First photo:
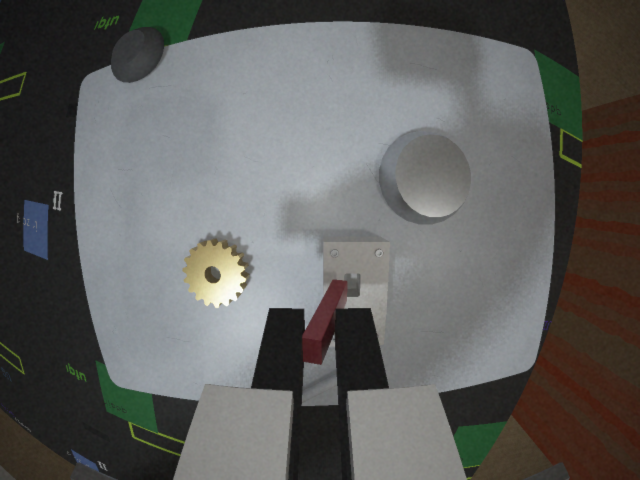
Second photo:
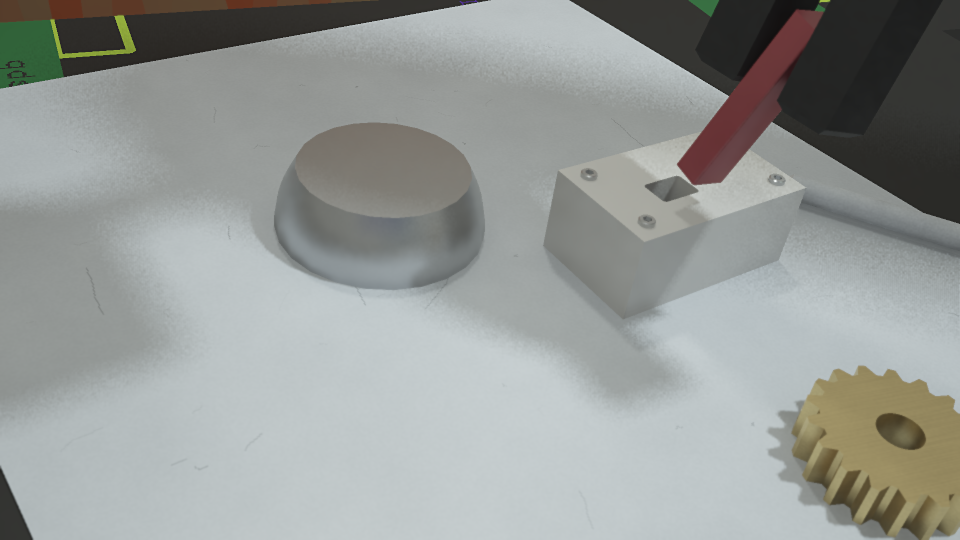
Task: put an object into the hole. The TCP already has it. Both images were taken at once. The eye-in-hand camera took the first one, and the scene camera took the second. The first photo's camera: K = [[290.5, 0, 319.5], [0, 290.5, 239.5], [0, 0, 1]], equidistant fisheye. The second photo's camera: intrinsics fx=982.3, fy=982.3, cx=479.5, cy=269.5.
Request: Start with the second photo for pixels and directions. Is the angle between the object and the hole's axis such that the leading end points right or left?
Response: Left
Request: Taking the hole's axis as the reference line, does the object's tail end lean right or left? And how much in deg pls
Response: Right, 19.4 deg
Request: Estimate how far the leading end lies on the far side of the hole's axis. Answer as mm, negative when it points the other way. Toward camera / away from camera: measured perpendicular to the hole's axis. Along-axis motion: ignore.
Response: -4.3
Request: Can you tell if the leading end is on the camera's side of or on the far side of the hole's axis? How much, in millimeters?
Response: Camera's side, 4.3 mm
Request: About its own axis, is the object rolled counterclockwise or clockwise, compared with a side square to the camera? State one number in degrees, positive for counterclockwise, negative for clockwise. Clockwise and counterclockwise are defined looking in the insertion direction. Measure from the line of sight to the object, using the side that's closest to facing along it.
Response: -27.0
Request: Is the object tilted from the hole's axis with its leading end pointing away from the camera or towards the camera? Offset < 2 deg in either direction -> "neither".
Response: neither
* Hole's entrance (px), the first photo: [352, 285]
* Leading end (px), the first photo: [339, 290]
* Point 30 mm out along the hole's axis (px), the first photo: [360, 306]
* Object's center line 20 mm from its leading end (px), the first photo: [329, 313]
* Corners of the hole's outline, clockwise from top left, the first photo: [344, 273], [360, 273], [359, 296], [343, 296]
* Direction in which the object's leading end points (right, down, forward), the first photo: [0.27, -0.31, 0.91]
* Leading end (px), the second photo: [699, 173]
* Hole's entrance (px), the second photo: [671, 188]
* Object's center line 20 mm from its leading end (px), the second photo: [749, 111]
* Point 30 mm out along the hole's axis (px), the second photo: [702, 79]
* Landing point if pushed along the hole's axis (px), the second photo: [690, 202]
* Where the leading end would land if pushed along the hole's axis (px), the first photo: [338, 285]
